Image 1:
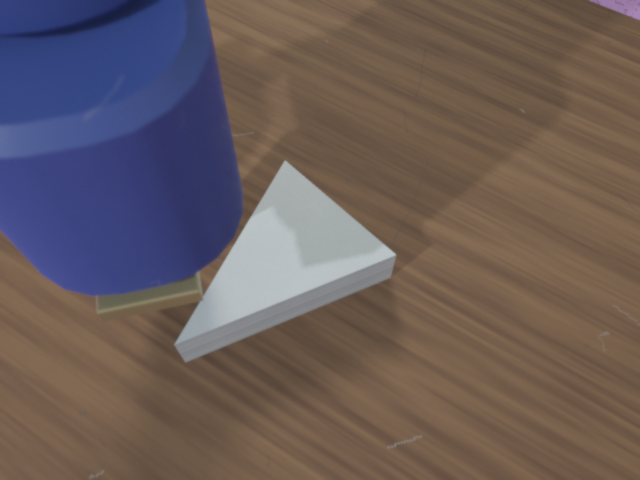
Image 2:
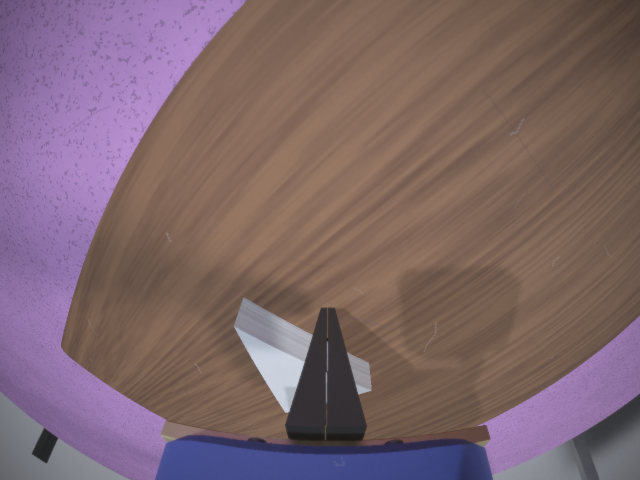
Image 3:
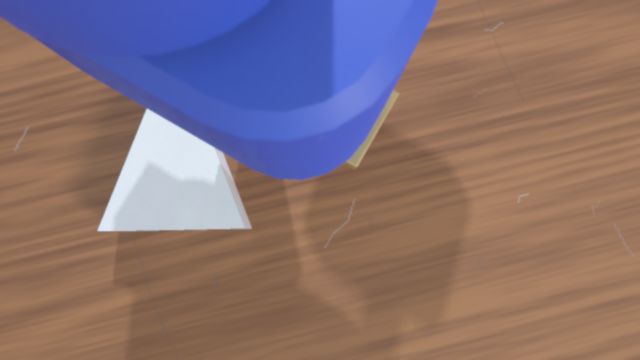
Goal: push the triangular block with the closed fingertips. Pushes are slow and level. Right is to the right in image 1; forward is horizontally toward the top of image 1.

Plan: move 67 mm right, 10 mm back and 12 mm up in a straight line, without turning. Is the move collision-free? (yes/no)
no
